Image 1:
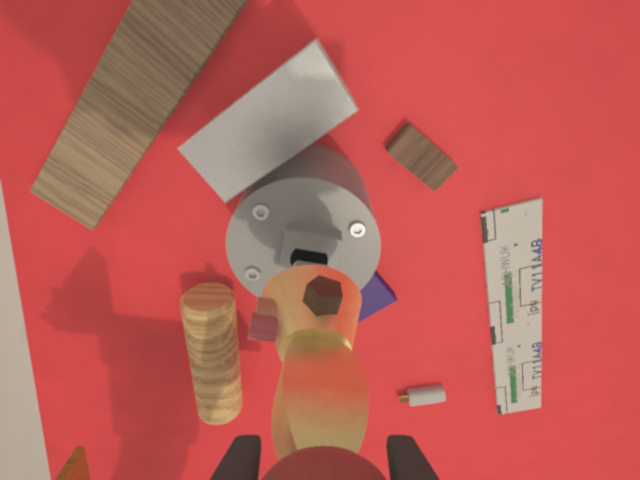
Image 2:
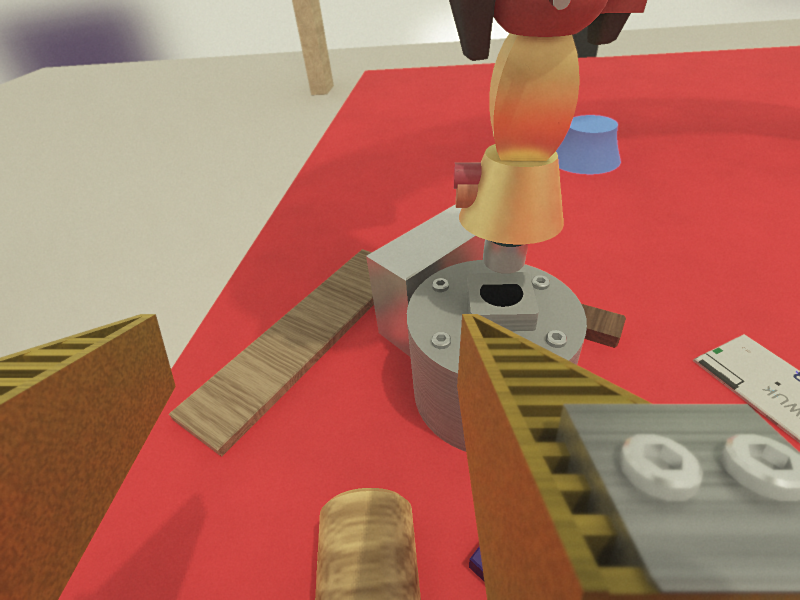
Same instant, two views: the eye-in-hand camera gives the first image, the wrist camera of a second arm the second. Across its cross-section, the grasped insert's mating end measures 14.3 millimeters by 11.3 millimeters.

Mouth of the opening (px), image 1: [309, 260]
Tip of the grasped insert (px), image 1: [310, 271]
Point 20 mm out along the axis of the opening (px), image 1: [307, 291]
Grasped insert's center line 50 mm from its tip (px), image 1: [317, 386]
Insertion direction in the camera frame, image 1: [0.00, -0.50, 0.87]
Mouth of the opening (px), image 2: [501, 292]
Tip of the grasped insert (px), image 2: [503, 261]
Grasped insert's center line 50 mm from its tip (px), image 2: [527, 112]
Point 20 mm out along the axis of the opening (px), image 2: [505, 246]
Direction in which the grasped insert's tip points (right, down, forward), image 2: [0.02, 0.75, 0.66]
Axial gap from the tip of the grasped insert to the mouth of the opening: 12 mm
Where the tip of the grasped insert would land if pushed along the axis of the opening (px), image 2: [501, 287]
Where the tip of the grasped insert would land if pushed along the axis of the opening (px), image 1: [310, 254]
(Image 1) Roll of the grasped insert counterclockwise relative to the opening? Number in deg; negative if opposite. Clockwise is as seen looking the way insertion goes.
-1
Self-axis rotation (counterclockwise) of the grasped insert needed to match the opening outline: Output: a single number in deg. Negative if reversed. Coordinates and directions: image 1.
1
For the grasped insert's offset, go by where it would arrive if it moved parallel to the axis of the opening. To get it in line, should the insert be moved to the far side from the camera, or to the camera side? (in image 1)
To the far side from the camera, 3 mm.
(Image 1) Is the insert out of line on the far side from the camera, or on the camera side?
On the camera side, 3 mm.
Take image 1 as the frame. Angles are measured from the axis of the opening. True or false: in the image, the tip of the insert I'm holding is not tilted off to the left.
False
